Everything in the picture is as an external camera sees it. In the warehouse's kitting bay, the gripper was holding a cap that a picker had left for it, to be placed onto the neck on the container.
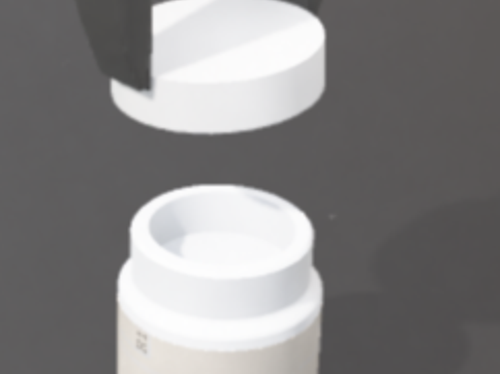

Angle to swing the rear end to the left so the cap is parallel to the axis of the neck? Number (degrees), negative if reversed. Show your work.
Lower end at (217, 85)
10 mm back along its center line: (216, 52)
If it were straight, that would be at (218, 52)
The difference has a component of 2.7 px to the left
At about 3.7 px/mm, that's 2.7 / 3.7 = 0.7 mm
Its rear end leans asin(0.7 / 10) = 4° that way, so its lower end points to the right
So: -4
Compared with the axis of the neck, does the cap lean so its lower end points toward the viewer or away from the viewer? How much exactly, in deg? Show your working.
If it were straight, the cap would be seen about 65° from end-on
It's seen about 65° from end-on
Its rear end leans 65 - 65 = 0°
So: 0 degrees
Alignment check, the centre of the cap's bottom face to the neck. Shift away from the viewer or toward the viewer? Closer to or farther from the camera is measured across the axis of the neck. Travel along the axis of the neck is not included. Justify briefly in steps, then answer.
Lower end at (217, 85), neck at (222, 227)
Gap along the axis ≈ 42.8 mm
Pushed straight on, it lands at (213, 221)
Its miss has a component of 5.1 px away from the viewer
Scale that way ≈ 1.75 px/mm
Offset = 5.1 / 1.75 = 2.9 mm
So: toward
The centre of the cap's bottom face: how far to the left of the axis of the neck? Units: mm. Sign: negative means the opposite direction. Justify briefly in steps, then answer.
Lower end at (217, 85), neck at (222, 227)
Gap along the axis ≈ 42.8 mm
Pushed straight on, it lands at (213, 221)
Its miss has a component of 8.8 px to the left
Scale that way ≈ 3.52 px/mm
Offset = 8.8 / 3.52 = 2.5 mm
So: 2.5
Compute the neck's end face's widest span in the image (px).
174
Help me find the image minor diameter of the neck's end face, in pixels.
87
